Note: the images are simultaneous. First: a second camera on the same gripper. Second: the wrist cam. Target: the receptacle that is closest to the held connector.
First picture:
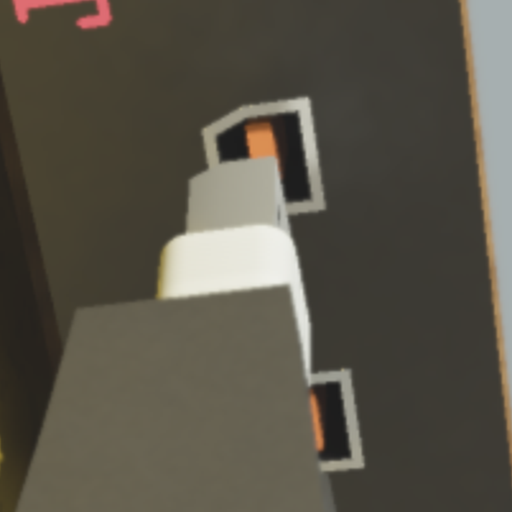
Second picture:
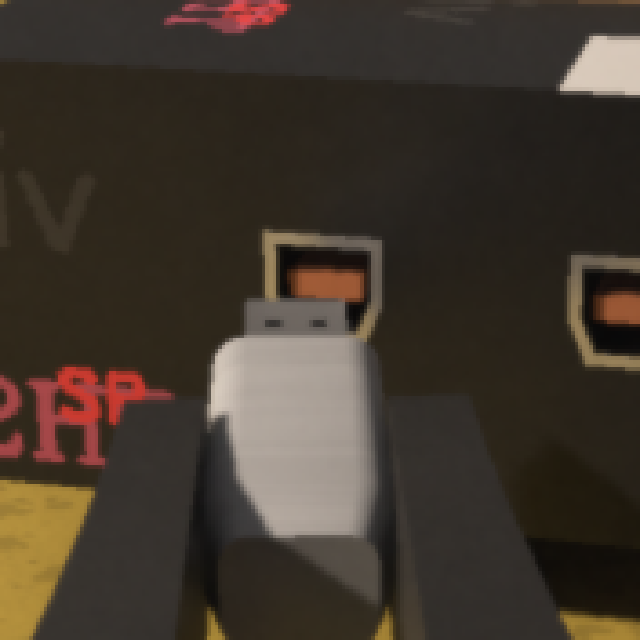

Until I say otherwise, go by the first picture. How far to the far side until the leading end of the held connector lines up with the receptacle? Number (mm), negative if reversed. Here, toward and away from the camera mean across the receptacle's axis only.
0

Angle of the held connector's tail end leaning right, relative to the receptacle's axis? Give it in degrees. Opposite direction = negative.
6

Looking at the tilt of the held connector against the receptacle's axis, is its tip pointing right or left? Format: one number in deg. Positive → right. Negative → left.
-6

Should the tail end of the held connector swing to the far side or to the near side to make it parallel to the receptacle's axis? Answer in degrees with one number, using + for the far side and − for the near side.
-15

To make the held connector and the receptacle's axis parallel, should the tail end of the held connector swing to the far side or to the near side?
Near side
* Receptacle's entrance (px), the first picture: (262, 161)
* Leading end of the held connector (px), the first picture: (239, 198)
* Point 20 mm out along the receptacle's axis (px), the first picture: (244, 247)
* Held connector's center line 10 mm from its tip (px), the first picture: (236, 273)
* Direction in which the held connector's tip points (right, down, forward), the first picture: [0.04, -0.66, 0.75]
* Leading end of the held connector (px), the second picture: (296, 341)
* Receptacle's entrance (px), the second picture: (323, 289)
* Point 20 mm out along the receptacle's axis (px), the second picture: (256, 376)
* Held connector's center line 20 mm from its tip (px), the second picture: (297, 438)
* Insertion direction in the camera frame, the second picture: [0.27, -0.37, 0.89]
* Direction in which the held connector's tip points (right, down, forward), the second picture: [0.00, -0.37, 0.93]
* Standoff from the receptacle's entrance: 9 mm
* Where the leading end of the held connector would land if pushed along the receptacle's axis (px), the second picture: (323, 303)
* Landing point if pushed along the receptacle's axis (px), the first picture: (247, 163)
